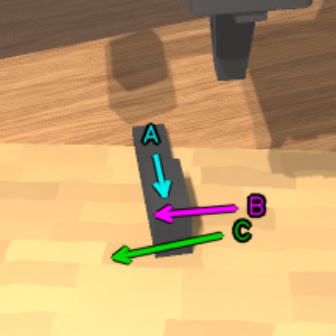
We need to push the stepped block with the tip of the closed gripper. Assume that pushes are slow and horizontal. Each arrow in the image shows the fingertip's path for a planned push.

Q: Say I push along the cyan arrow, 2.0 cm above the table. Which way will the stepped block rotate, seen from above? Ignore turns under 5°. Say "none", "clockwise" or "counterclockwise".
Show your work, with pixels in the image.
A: The push goes from (155, 155) to (164, 195).
In the image, it goes mostly down.
The center of mass is at (163, 192).
The push's line passes through the center of mass.
Pushing down, through the center of mass, slides it with almost no turn.
Answer: none
